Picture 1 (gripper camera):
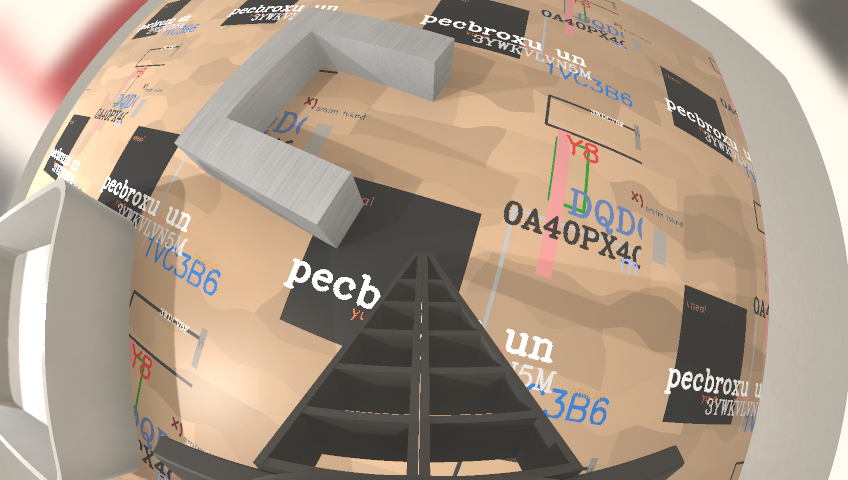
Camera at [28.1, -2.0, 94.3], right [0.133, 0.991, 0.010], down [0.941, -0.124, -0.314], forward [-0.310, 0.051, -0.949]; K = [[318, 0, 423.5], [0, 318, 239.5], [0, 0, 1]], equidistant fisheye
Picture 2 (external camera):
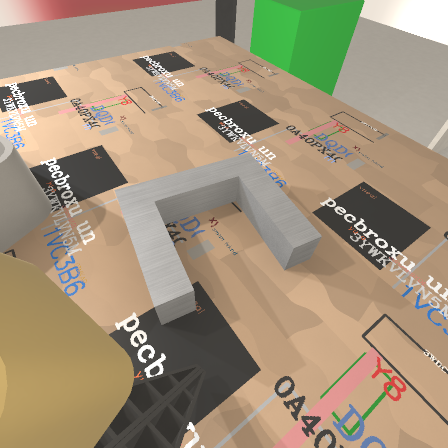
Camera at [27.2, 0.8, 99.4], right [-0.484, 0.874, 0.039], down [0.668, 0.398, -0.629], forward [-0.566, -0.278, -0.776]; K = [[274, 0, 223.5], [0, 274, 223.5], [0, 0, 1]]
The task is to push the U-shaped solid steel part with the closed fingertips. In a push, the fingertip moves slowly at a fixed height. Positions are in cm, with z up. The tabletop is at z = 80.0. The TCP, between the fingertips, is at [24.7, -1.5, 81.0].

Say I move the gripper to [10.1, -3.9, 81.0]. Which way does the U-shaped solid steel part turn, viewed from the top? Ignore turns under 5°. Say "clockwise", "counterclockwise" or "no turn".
counterclockwise

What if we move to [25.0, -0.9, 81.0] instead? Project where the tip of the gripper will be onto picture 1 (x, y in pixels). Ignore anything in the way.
[436, 266]

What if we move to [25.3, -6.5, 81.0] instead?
[310, 289]

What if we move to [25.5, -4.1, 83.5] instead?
[352, 275]

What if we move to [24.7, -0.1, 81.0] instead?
[454, 258]

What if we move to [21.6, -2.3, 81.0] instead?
[396, 200]
